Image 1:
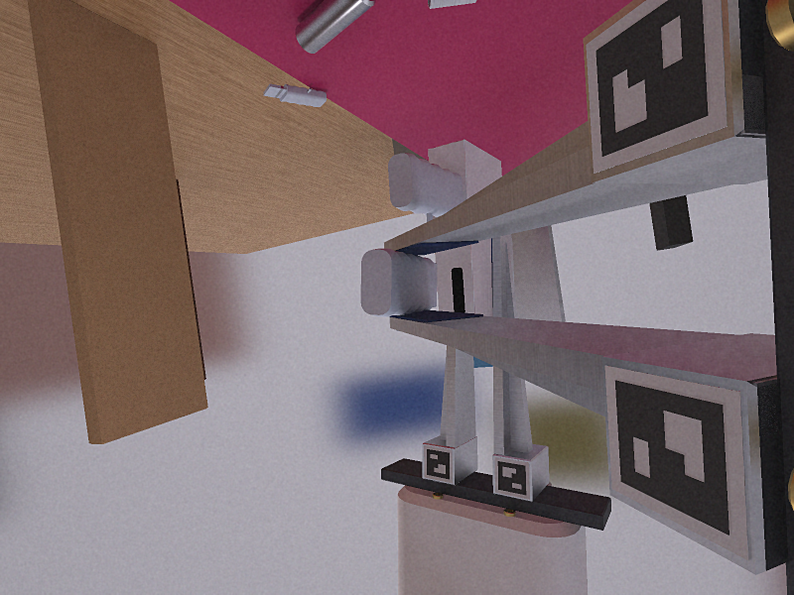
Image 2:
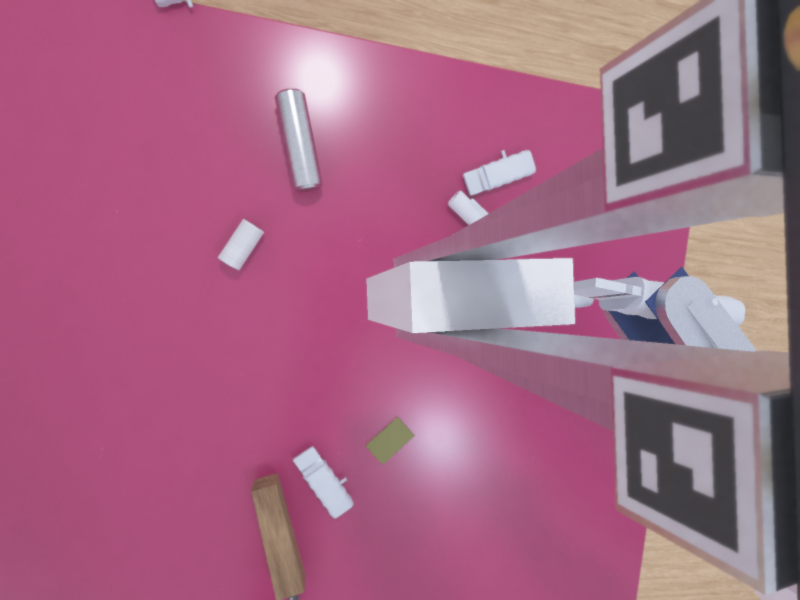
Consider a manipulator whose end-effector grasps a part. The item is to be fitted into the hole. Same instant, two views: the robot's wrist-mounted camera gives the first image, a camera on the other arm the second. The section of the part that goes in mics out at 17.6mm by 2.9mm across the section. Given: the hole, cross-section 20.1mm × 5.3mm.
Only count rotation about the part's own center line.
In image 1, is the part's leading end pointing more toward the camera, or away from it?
Away
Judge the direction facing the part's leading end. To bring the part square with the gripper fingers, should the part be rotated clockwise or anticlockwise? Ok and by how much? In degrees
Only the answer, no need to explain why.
4° clockwise
